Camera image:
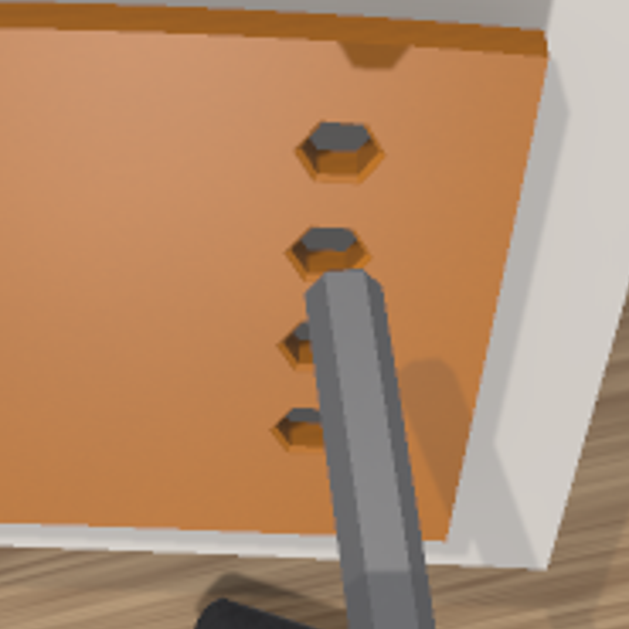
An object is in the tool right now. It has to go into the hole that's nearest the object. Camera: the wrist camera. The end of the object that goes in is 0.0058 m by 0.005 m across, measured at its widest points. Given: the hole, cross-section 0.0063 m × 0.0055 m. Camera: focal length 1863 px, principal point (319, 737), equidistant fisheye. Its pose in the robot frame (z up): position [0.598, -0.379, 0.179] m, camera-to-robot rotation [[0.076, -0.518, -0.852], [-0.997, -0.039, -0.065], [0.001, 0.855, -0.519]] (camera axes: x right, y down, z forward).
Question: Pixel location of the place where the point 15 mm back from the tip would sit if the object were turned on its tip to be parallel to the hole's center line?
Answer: (344, 440)
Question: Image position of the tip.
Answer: (342, 286)
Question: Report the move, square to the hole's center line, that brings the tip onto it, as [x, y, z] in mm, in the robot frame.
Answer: [-0.9, 0.0, 0.0]
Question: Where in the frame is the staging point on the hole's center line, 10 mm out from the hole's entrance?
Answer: (341, 238)
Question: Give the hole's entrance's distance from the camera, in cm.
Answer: 15.0 cm
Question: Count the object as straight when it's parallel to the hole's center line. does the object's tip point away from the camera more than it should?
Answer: no
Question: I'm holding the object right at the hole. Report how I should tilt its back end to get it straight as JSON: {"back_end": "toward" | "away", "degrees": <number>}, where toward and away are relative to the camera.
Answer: {"back_end": "toward", "degrees": 11}
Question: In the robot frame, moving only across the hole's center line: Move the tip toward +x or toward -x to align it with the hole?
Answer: -x
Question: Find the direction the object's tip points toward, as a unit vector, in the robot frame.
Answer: [0.18, 0.13, -0.98]
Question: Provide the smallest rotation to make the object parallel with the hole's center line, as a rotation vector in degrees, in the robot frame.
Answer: [-7, 10, 0]
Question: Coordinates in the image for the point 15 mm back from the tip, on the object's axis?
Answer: (368, 463)
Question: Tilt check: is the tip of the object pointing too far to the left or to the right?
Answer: left
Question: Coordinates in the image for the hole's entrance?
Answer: (340, 153)
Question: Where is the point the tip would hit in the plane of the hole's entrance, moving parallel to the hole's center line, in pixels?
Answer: (340, 145)
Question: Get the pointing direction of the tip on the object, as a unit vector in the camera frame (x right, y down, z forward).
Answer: [-0.11, -0.93, 0.34]
